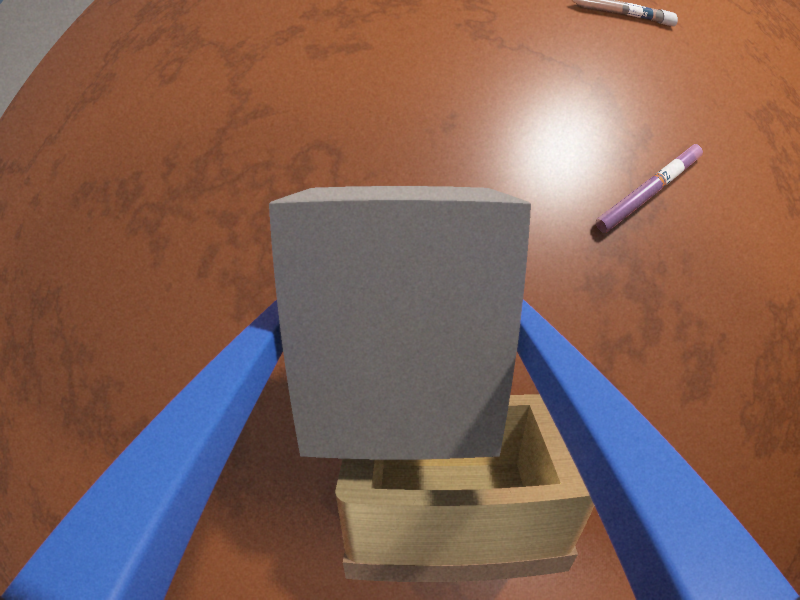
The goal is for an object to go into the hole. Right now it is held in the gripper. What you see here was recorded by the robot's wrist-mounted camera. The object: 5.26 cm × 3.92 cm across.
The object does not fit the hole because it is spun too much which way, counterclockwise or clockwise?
counterclockwise
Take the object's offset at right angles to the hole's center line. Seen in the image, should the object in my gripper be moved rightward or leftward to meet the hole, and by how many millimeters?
Rightward, 19.7 mm
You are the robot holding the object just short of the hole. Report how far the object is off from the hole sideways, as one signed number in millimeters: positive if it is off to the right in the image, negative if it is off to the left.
-19.7 mm
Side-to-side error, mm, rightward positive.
-19.7 mm
